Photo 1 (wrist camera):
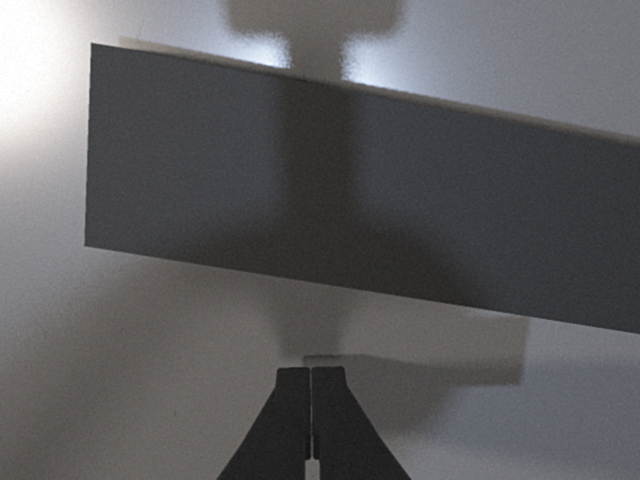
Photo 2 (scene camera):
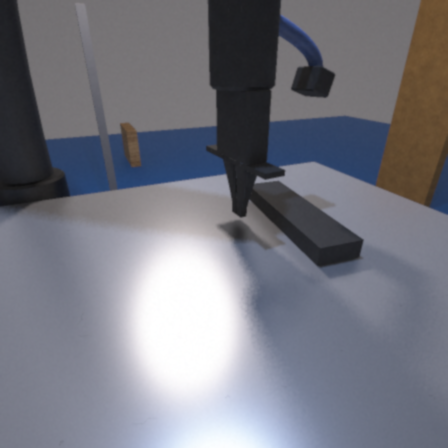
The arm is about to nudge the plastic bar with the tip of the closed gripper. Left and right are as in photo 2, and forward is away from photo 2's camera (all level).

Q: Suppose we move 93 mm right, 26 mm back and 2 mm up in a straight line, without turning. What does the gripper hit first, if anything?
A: The plastic bar
